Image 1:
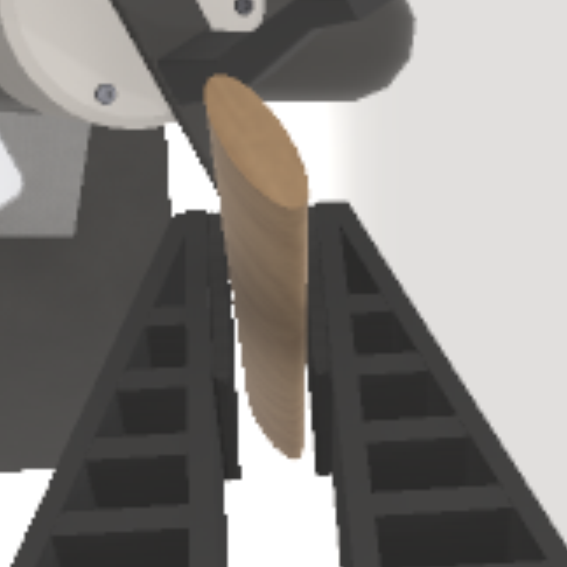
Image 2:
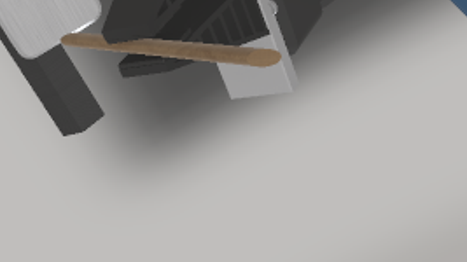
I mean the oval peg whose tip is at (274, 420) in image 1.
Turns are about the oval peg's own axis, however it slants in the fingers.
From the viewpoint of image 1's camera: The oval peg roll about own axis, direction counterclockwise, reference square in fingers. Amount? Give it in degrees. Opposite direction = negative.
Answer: 28.6

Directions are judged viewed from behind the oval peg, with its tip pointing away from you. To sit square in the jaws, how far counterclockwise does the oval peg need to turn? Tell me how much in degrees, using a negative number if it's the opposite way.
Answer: -28.6

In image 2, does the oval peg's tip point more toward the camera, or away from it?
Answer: Toward
